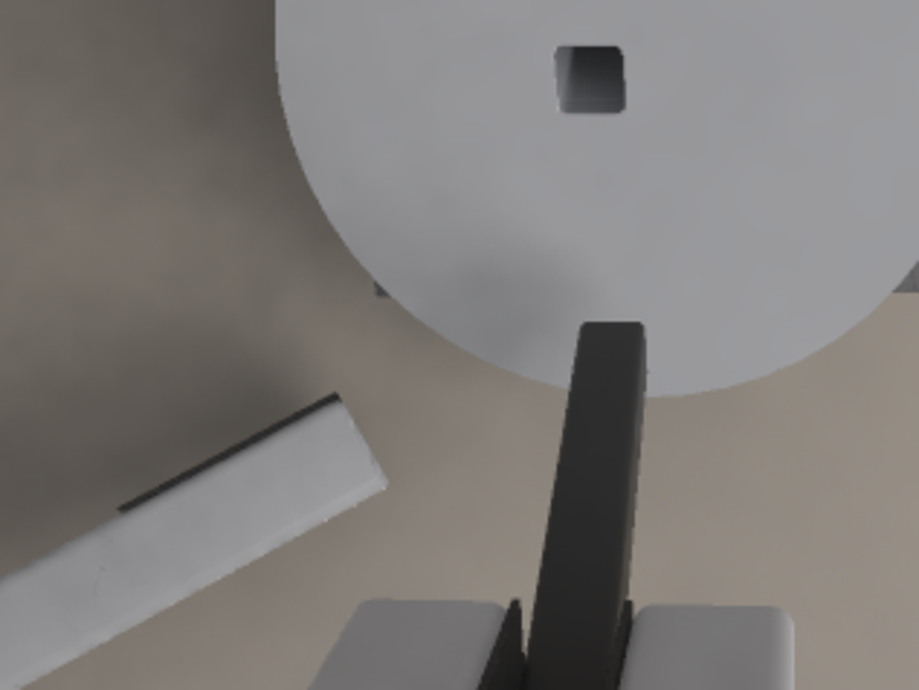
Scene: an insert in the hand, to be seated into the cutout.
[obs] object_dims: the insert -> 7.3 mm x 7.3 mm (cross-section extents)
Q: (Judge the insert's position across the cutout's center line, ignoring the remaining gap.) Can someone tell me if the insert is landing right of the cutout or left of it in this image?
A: It's landing right of it.
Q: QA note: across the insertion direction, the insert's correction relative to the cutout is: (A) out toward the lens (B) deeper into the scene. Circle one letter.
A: A
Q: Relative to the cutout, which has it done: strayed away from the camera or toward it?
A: away
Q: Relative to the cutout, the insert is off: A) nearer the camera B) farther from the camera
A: B
